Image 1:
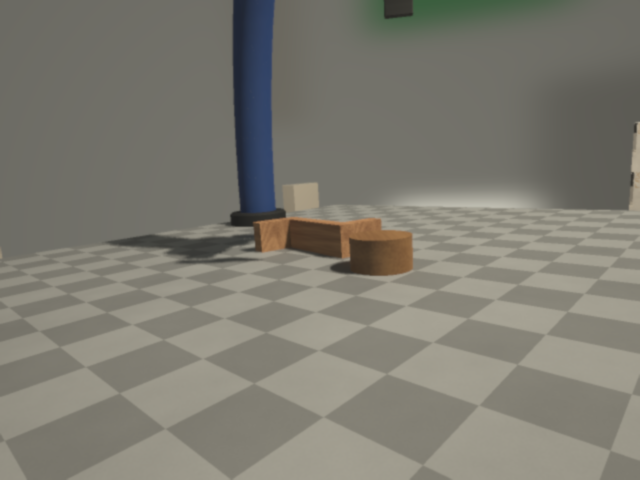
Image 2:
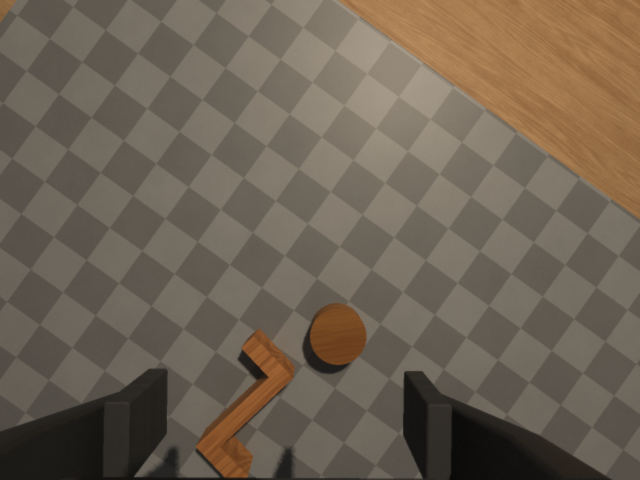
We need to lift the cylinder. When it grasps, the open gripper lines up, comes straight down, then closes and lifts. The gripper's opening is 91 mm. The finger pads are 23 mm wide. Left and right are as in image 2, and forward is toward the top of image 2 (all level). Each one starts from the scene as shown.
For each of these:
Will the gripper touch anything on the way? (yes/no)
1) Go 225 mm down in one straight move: yes
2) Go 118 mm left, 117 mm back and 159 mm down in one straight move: no
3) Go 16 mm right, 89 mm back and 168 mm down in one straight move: no
